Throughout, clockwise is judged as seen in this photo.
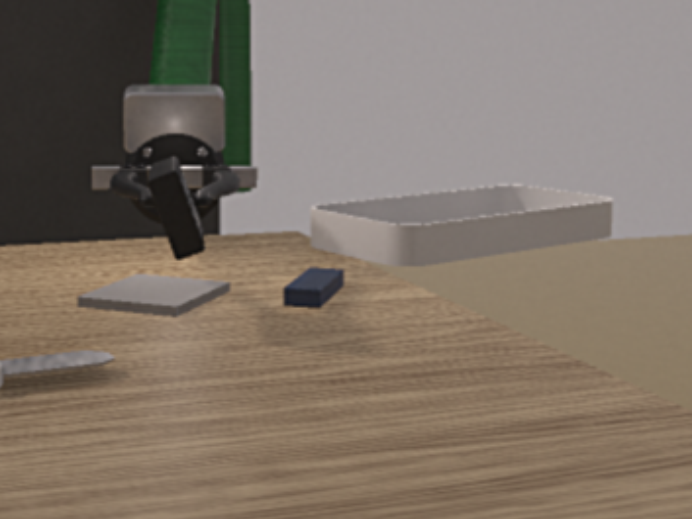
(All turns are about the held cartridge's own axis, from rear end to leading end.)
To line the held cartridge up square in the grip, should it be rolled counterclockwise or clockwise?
Clockwise
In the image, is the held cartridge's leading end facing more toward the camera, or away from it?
Toward
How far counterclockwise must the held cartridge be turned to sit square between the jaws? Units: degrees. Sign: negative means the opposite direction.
-19.3
